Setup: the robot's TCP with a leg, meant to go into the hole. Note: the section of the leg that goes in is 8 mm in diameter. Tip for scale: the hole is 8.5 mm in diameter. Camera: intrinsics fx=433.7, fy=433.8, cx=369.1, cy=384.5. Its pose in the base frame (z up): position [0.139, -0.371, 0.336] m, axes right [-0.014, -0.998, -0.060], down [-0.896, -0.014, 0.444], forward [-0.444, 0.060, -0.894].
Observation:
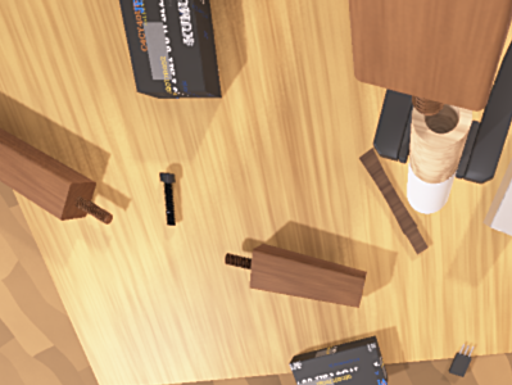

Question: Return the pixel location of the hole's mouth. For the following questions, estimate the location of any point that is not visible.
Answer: (442, 115)

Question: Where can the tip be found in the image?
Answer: (428, 99)

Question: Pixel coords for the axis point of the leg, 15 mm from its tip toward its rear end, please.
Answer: (434, 50)

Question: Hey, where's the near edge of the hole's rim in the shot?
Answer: (439, 133)

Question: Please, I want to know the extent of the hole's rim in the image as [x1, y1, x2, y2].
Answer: [424, 97, 460, 133]

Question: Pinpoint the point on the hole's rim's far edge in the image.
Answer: (444, 97)

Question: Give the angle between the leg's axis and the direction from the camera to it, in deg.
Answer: 32.7

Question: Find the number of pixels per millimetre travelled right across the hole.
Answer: 4.2

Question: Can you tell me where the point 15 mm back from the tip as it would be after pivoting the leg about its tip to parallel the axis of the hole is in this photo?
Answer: (434, 52)

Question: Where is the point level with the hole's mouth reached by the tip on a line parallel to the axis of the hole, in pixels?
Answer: (428, 106)

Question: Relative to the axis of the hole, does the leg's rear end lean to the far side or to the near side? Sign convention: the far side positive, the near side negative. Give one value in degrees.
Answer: 1.5

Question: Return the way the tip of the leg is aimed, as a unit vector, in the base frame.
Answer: [-0.43, 0.00, -0.90]

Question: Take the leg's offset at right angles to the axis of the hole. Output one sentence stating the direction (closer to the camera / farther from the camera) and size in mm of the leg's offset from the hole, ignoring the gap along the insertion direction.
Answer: The leg is 1.8 mm farther from the camera.

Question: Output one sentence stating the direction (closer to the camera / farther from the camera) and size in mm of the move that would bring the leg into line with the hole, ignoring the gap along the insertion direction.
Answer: Move it 1.8 mm closer to the camera.

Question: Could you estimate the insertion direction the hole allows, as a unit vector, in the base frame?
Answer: [-0.41, 0.00, -0.91]
